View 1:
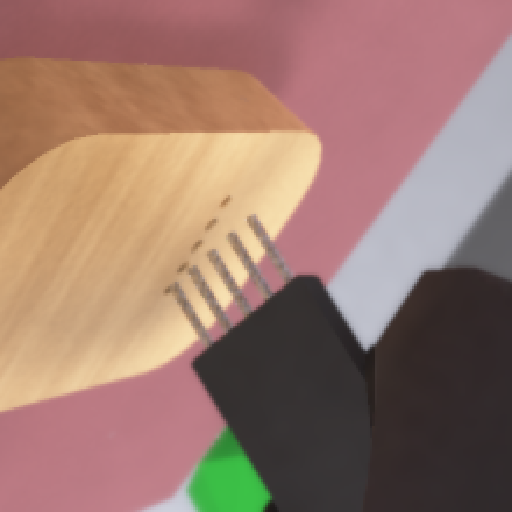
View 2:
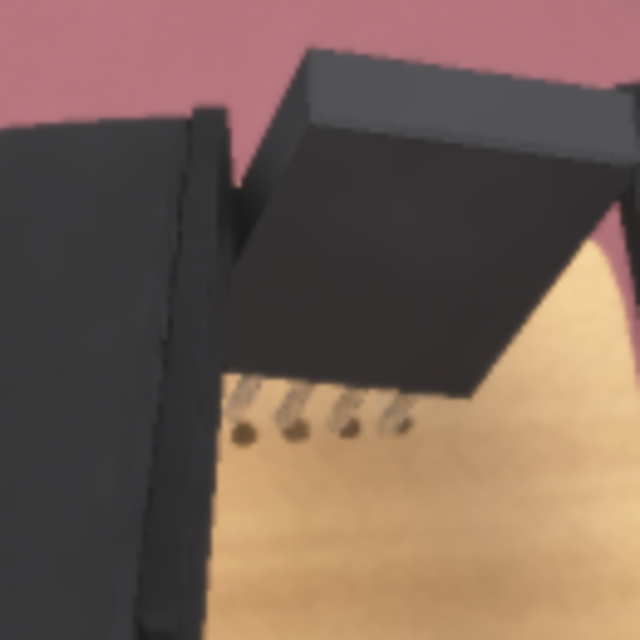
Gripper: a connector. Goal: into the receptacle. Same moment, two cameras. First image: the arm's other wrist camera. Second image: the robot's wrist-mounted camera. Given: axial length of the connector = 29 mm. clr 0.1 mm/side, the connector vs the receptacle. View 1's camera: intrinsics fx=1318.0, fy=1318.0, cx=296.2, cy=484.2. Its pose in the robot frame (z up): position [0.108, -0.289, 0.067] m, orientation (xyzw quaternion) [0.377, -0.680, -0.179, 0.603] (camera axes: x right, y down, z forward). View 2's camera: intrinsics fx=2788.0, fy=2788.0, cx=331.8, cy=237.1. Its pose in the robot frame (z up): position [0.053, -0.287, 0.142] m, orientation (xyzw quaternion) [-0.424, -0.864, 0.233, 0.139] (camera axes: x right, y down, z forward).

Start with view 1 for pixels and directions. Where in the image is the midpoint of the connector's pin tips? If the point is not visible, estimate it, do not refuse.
(211, 251)
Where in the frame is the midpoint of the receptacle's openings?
(197, 246)
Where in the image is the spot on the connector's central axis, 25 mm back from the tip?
(356, 487)
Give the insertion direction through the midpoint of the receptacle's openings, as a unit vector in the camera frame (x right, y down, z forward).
[-0.68, -0.70, 0.21]
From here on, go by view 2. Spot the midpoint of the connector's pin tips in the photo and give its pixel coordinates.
(283, 419)
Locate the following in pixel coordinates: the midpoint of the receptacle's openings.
(295, 429)
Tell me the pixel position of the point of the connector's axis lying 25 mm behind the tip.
(444, 158)
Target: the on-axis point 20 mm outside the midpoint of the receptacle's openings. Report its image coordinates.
(310, 211)
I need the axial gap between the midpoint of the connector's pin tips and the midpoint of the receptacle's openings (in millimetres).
1 mm
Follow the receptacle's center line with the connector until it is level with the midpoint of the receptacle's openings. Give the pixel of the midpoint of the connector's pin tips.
(282, 432)
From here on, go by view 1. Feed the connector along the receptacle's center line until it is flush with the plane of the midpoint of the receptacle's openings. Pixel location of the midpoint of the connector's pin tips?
(200, 241)
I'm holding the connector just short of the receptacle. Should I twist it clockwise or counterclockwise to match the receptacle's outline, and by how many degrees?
Counterclockwise, 5 degrees.
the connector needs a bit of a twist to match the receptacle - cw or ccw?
ccw
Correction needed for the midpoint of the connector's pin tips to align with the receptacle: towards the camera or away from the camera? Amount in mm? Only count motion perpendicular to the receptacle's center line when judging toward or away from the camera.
0 mm
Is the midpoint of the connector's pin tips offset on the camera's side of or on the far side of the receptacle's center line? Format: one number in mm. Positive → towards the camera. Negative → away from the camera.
0
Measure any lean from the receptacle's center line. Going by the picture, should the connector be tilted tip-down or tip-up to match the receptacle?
tip-down
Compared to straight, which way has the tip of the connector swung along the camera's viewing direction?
Toward the camera
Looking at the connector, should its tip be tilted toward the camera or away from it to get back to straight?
away
